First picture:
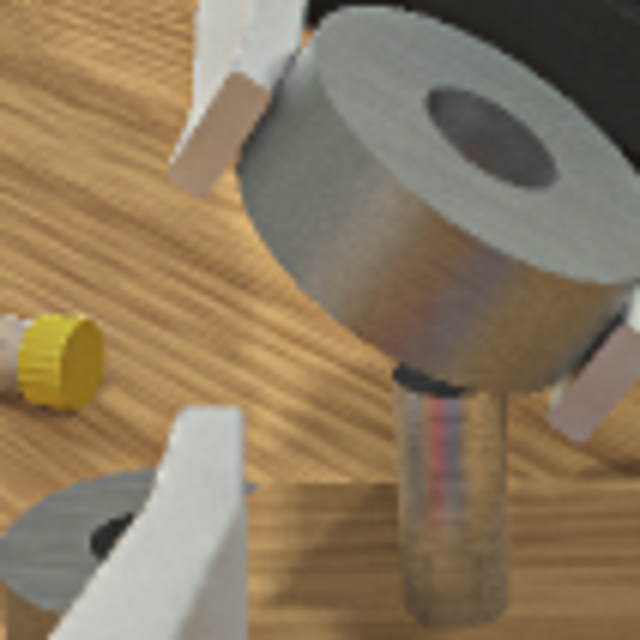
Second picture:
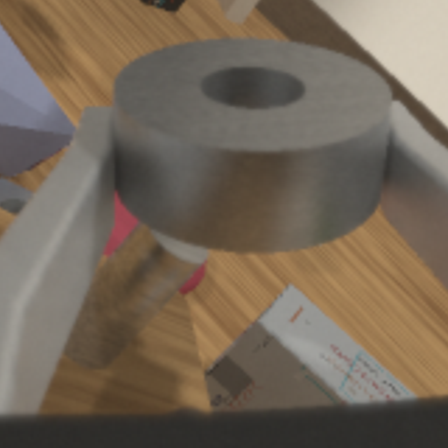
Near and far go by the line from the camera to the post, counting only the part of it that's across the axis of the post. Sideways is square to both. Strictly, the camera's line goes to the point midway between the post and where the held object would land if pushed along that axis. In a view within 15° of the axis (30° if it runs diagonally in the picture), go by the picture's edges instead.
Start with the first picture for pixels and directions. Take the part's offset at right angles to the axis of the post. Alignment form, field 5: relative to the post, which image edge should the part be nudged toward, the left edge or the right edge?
Right edge
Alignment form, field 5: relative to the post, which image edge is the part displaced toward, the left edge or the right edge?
Left edge
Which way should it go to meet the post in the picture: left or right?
Right
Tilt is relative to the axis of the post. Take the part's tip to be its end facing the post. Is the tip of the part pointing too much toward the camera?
No
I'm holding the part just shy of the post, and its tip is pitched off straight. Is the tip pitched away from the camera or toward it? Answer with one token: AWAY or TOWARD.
AWAY
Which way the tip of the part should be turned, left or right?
It should be turned to the right.
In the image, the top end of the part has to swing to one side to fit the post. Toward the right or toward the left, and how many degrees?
Toward the left, 33°
